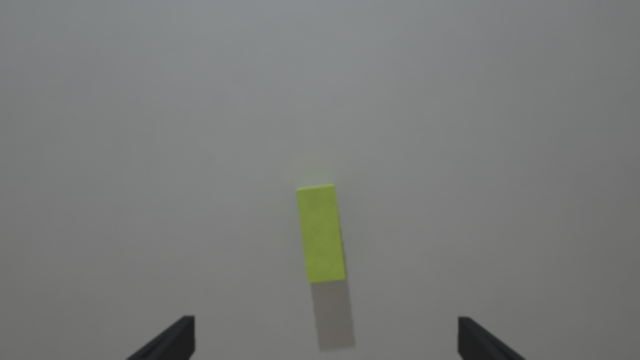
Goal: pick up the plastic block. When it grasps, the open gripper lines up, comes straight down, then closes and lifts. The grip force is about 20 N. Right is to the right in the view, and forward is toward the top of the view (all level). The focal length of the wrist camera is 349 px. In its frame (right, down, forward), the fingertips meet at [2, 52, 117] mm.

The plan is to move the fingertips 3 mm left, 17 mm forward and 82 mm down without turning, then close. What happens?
The fingers miss it, and close on air.

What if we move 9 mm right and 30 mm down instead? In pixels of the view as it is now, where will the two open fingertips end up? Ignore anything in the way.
[243, 300] and [453, 300]
